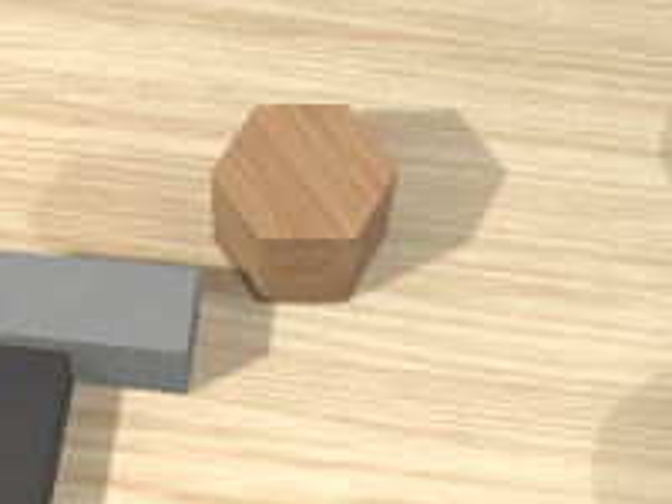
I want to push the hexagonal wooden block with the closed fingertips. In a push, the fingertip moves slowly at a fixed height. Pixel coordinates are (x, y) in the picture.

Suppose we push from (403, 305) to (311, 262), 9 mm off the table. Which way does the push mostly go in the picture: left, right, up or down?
left

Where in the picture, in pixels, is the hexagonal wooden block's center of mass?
(302, 205)

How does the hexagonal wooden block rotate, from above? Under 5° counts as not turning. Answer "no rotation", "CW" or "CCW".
CW
